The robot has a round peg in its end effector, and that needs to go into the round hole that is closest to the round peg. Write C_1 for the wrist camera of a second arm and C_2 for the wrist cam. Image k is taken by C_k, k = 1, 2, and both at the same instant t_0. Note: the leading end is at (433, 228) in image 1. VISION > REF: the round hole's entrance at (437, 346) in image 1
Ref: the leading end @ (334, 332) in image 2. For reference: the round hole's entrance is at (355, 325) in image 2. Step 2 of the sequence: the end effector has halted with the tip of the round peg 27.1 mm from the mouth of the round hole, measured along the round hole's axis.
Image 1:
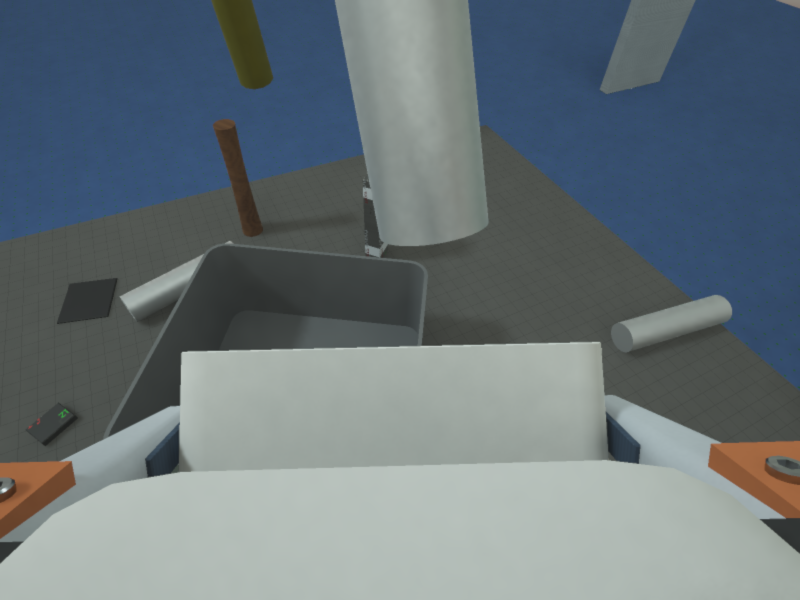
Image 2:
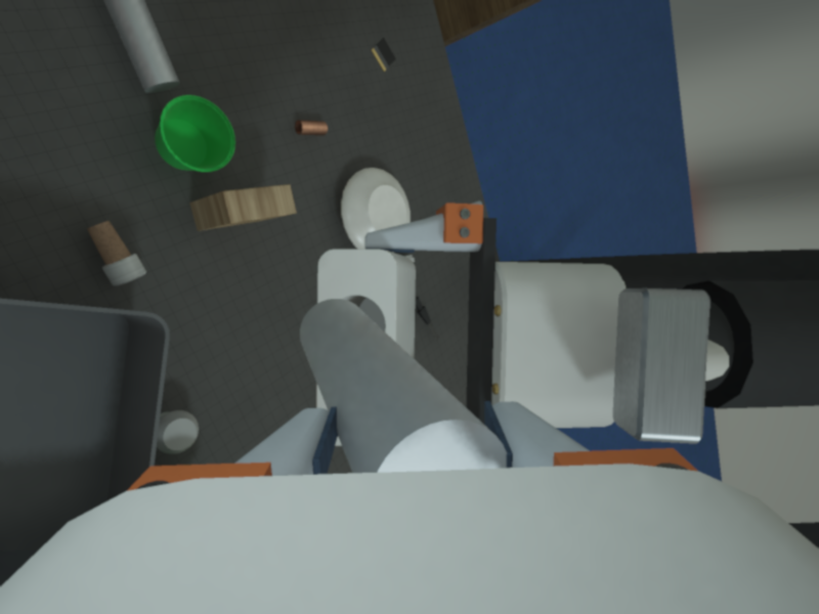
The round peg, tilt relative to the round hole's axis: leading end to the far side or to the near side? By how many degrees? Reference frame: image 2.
25° to the far side
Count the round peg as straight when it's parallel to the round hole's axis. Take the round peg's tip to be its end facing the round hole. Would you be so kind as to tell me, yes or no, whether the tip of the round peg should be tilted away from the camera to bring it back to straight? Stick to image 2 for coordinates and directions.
No
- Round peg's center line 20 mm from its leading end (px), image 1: (420, 137)
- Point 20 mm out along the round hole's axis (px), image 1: (434, 258)
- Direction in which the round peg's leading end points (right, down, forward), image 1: [0.16, 0.91, 0.39]
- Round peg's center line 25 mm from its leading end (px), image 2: (348, 352)
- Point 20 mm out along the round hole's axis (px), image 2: (340, 330)
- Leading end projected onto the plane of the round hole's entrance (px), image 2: (355, 325)
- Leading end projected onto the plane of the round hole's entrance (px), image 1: (437, 346)
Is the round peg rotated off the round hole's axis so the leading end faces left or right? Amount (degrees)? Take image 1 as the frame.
6° right
